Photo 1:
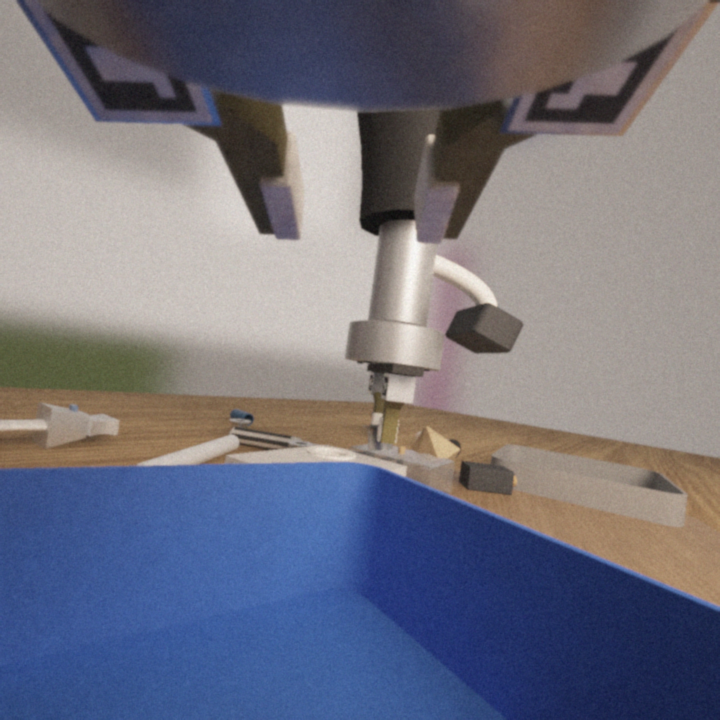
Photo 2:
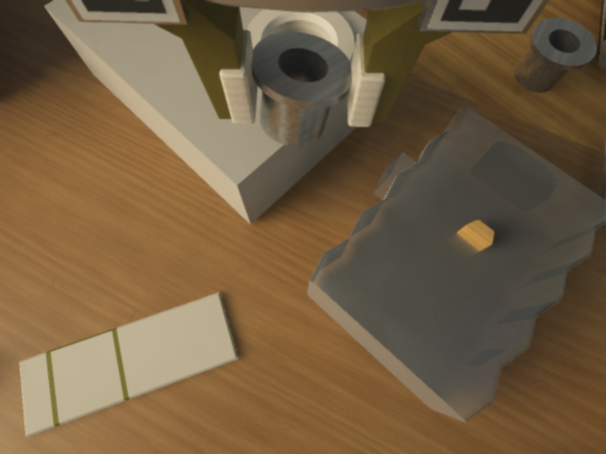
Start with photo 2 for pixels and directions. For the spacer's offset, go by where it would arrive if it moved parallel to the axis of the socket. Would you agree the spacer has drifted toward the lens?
Yes
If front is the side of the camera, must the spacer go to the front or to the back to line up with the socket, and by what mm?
To the back, 33.3 mm.
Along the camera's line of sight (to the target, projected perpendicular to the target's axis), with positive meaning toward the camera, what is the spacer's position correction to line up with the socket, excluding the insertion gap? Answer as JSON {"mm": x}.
{"mm": -33.3}
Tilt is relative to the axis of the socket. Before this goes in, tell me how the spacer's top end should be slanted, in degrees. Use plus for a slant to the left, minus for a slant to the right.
+9°
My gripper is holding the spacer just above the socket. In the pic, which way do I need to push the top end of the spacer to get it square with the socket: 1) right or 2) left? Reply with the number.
2
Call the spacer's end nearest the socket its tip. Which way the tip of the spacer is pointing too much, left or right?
It points too much to the left.
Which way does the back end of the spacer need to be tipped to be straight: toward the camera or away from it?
The back end needs to be tipped toward the camera.
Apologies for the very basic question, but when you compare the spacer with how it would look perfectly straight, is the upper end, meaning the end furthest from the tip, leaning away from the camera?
Yes
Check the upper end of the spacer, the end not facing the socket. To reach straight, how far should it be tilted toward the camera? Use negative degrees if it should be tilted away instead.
9°
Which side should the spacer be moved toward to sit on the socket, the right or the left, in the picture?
right
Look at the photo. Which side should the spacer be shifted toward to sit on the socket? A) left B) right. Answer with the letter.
B
